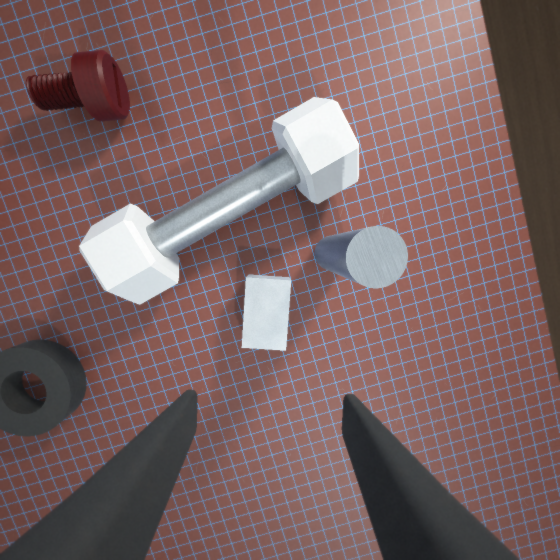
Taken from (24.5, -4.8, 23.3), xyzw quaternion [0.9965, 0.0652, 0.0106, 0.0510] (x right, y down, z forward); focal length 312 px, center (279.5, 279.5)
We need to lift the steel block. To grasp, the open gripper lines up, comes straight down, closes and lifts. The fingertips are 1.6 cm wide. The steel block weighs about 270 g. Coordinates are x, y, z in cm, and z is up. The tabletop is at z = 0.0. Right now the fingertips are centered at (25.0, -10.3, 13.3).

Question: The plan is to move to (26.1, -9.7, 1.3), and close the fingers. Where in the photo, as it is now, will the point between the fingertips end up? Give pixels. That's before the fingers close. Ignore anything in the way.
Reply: (288, 318)

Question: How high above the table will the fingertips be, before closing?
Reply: 1.3 cm

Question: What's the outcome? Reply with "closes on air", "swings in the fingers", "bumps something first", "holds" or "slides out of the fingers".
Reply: bumps something first
